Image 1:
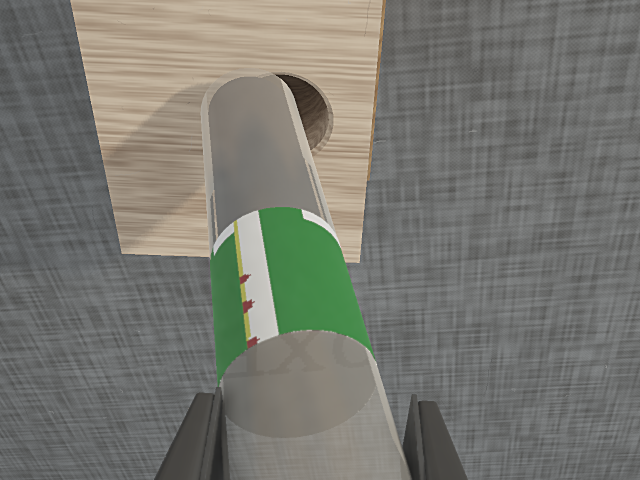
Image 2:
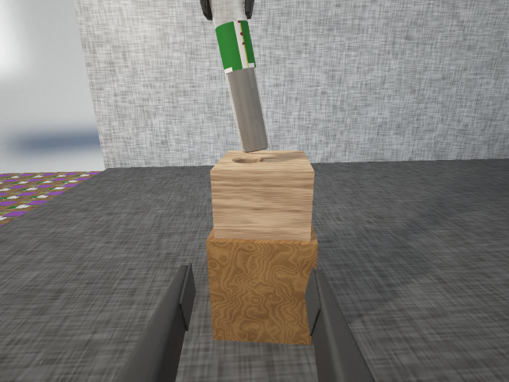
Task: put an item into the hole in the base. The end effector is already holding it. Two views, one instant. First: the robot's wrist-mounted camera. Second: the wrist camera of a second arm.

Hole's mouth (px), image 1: (281, 120)
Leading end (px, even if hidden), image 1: (248, 111)
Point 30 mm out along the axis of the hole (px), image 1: (272, 184)
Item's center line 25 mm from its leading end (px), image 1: (258, 164)
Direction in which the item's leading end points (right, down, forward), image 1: [-0.17, -0.61, 0.78]
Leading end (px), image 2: (256, 149)
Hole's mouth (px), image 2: (248, 160)
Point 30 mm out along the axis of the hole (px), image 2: (247, 122)
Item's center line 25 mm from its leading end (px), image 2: (249, 117)
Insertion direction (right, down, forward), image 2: [0.01, 0.94, 0.33]
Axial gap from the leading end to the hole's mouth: 10.4 mm
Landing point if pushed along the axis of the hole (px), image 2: (256, 162)
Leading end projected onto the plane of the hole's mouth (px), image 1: (252, 91)
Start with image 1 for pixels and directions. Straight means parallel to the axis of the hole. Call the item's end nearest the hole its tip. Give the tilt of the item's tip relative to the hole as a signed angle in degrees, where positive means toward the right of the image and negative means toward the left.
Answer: -11°
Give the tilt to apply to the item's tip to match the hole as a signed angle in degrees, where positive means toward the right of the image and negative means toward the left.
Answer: +11°
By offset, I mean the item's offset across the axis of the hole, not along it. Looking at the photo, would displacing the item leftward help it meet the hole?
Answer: No
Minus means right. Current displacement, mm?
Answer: 8.6 mm
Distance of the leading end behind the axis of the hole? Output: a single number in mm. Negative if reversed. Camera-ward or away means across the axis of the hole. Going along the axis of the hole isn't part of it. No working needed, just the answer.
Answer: -6.6
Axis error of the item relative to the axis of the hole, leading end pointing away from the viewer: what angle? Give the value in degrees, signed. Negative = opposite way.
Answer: 3
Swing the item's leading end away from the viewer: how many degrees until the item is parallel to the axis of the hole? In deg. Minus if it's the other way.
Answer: -3
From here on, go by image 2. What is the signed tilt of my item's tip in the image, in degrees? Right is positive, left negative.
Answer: 11°
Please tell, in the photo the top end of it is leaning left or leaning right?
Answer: left
